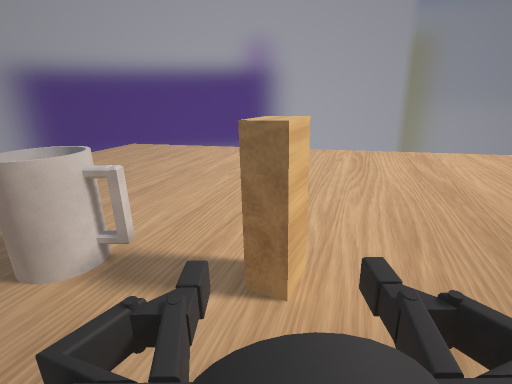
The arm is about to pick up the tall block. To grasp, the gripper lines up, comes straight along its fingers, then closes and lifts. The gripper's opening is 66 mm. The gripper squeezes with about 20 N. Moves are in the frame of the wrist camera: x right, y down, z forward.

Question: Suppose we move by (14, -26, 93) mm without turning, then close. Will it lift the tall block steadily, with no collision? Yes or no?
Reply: No

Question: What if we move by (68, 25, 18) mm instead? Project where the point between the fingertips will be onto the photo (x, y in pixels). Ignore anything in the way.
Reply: (416, 315)

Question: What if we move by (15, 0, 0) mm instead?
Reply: (317, 275)
